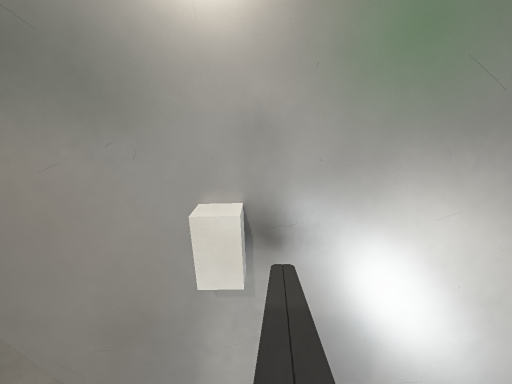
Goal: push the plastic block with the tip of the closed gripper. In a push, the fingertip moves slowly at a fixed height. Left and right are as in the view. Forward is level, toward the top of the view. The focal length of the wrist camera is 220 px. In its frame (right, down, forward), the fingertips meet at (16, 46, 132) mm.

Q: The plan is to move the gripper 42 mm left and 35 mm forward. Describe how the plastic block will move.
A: It slides, and turns counterclockwise by about 30° (seen from above).

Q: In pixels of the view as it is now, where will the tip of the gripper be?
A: (208, 213)

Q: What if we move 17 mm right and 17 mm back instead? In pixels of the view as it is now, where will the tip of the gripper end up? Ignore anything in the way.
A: (308, 291)

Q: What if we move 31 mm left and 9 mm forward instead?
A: (230, 255)

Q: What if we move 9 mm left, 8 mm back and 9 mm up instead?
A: (267, 288)

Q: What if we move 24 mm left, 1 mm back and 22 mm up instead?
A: (238, 296)
